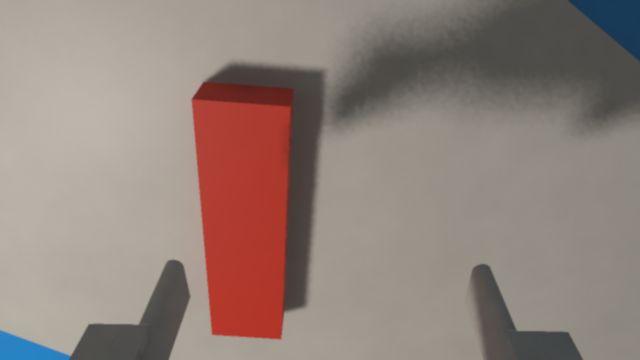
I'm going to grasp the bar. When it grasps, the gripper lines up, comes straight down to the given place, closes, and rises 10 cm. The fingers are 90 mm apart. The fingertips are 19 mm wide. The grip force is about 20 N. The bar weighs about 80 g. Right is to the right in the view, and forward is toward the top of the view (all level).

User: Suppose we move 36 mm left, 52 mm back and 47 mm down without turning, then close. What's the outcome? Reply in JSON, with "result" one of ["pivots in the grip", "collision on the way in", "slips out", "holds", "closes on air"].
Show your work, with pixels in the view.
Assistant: Open fingertips: [155, 285] and [345, 288]
Their height above the table: 22 mm
Way in: clear.
Between the pads: nothing. They close 4 mm short of it.
Answer: {"result": "closes on air"}

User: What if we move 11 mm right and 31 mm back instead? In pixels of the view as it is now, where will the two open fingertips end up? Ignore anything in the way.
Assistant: [231, 343] and [483, 347]

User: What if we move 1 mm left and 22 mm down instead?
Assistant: [200, 236] and [449, 239]
